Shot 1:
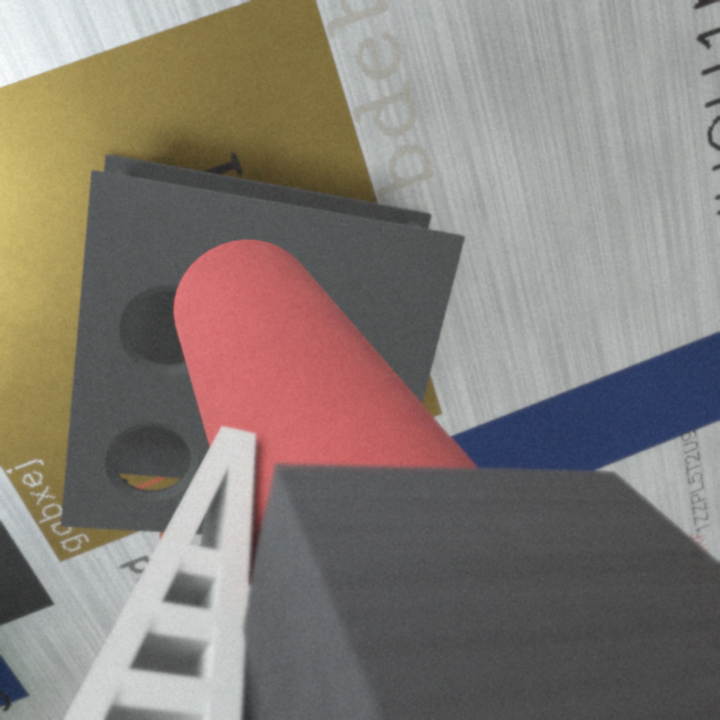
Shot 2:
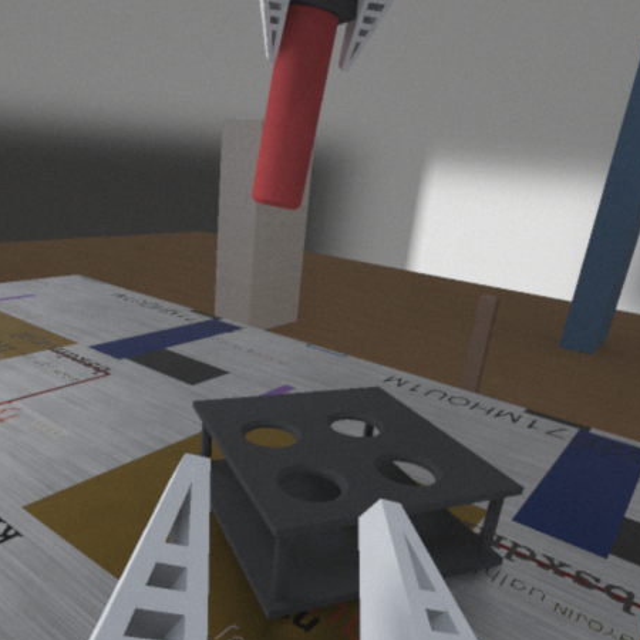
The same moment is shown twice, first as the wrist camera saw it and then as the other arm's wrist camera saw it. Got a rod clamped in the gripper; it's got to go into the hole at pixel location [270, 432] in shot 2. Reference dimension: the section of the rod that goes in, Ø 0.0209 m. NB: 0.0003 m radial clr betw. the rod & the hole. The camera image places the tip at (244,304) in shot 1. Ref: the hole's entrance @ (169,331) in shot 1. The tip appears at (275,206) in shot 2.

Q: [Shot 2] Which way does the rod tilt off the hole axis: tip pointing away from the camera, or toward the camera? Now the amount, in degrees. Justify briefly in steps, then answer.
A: If it were straight, the rod would be seen about 86° from end-on
It's seen about 88° from end-on
Its tail end leans 88 - 86 = 2° away from the camera, so its tip points toward the camera
Answer: 2 deg toward

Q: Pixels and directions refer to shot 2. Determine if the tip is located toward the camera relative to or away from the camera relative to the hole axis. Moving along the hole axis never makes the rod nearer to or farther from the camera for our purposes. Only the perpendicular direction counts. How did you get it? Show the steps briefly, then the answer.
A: Shot 2: tip at (275,206), hole at (270,432)
Shot 1: tip at (244,304), hole at (169,331)
Let g be the gap along the axis, d the offset away from shot 2's camera, and s the offset to the right in shot 2
s ≈ -5.7 mm
In shot 2 it looks 93.1 mm out along the axis: 0.9 g + 0.44 d + 0.01 s = 93.1
In shot 1 it looks -5.0 mm out along the axis: 0.33 g - 0.85 d + 0.4 s = -5.0
Solving: g = 85.7 mm, d = 36.5 mm
Answer: away

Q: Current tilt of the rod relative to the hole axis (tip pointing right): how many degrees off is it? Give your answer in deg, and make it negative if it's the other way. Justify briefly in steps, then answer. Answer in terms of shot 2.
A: Tip at (275,206)
50 mm back along its center line: (300,70)
If it were straight, that would be at (285,67)
The difference has a component of 15.0 px right
At about 2.63 px/mm, that's 15.0 / 2.63 = 5.7 mm
Its tail end leans asin(5.7 / 50) = 7° that way, so its tip points left
Answer: -7

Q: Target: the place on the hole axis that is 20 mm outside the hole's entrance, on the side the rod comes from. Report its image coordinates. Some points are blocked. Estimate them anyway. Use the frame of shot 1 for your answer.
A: (166,358)

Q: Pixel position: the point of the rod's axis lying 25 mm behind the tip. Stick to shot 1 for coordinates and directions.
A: (280,372)

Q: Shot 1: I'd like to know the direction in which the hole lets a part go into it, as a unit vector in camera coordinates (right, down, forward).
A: [-0.20, -0.37, 0.91]

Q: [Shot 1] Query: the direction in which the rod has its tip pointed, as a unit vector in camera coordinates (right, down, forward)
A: [-0.31, -0.39, 0.87]

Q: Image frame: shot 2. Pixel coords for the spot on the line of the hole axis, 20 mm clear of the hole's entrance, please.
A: (274,387)

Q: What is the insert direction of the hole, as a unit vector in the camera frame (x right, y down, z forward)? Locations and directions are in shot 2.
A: [-0.08, 0.92, 0.38]

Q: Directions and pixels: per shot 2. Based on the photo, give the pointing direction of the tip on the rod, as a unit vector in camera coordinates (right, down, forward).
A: [-0.19, 0.92, 0.35]

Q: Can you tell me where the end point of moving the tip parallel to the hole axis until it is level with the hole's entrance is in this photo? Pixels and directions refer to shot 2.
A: (260,397)

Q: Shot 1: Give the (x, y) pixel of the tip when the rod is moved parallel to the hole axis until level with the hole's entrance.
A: (223,202)

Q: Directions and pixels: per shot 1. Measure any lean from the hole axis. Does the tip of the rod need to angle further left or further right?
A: Further right

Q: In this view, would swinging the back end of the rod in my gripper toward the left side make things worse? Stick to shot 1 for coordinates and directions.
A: No

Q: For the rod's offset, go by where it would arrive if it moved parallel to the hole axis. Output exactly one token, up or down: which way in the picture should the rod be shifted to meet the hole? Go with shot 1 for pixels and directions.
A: down

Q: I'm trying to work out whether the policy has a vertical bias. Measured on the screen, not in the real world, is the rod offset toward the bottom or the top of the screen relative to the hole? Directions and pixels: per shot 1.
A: Top
